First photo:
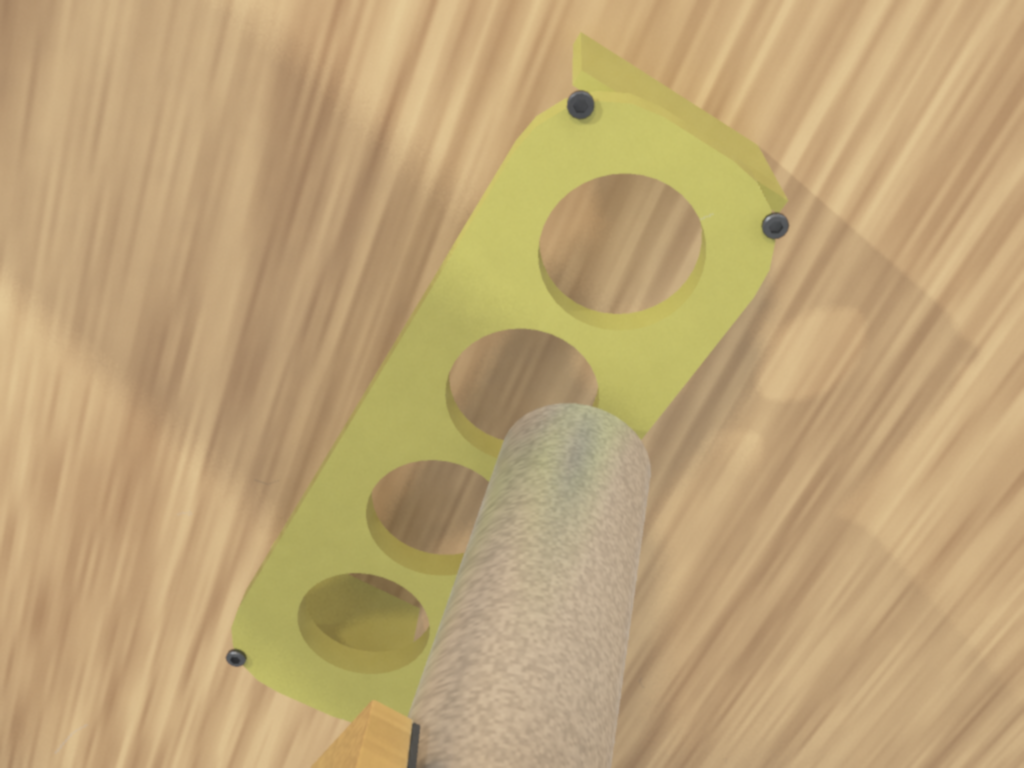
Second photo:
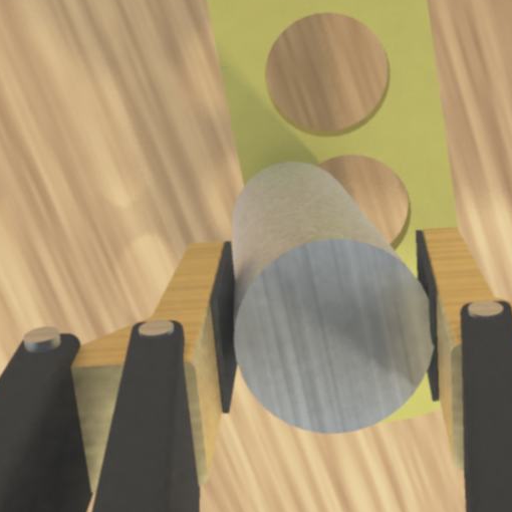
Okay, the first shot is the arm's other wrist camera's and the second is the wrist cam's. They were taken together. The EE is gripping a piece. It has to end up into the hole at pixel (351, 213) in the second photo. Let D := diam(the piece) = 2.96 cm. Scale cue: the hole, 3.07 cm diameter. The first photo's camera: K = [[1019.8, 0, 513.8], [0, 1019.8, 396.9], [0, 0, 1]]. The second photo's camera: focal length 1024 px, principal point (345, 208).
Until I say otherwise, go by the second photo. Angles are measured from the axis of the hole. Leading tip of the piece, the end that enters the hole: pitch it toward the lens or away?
Toward the lens
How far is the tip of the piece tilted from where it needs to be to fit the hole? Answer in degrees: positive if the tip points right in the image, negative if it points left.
-4.4°
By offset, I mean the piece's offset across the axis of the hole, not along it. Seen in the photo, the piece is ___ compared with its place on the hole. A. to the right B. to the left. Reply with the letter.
B
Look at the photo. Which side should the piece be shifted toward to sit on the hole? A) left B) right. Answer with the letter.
B
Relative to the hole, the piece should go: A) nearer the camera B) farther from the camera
B
